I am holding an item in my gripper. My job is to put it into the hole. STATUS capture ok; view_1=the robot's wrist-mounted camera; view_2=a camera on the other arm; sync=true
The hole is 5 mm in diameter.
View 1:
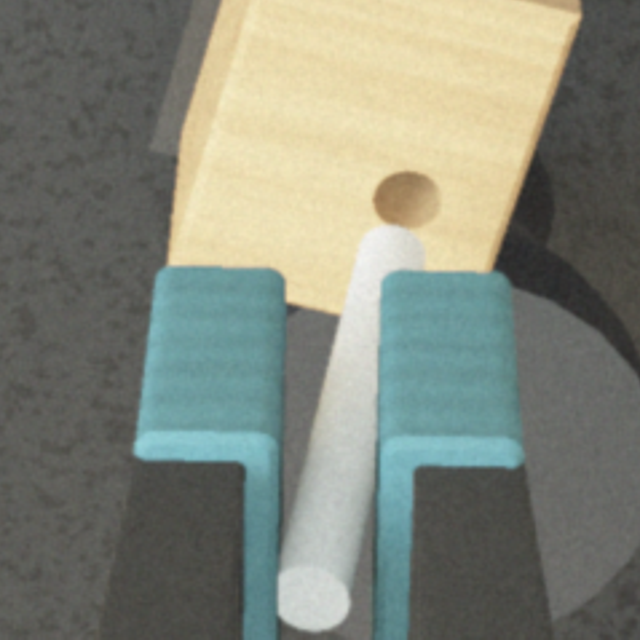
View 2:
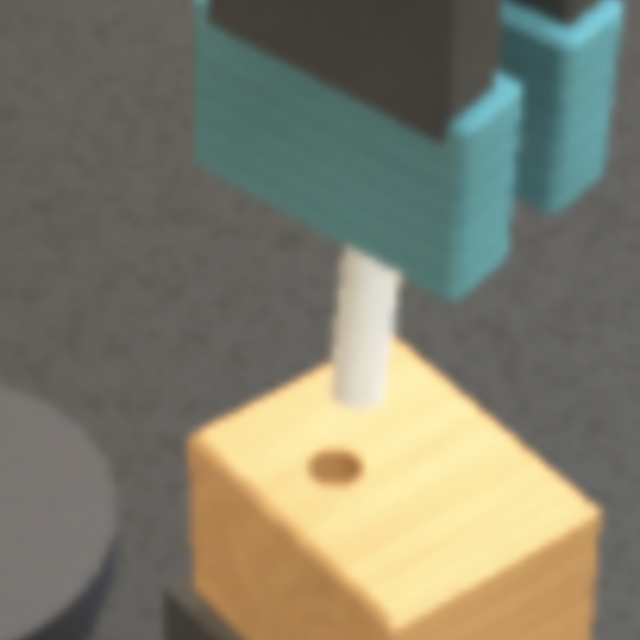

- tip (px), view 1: (392, 254)
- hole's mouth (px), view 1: (407, 200)
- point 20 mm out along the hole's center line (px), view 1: (410, 375)
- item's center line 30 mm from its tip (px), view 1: (322, 544)
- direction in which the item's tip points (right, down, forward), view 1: [0.15, -0.38, 0.91]
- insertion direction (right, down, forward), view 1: [0.01, -0.39, 0.92]
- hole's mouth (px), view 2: (335, 467)
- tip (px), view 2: (355, 393)
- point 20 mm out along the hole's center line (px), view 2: (335, 291)
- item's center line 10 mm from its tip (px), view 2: (367, 296)
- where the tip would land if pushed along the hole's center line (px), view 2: (355, 466)
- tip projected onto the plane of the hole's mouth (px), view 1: (392, 184)
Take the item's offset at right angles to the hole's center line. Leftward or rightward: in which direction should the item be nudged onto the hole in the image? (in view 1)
Rightward
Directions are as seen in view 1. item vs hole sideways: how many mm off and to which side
1.1 mm, left
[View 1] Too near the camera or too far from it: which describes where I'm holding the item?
Too near the camera.
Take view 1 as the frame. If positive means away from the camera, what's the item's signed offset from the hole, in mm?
-1.4 mm
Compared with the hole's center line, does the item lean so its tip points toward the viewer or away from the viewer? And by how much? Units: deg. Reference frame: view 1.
away, 1°
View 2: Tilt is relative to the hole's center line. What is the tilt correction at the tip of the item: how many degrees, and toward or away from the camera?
6° away from the camera
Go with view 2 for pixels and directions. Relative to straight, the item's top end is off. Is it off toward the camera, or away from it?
away
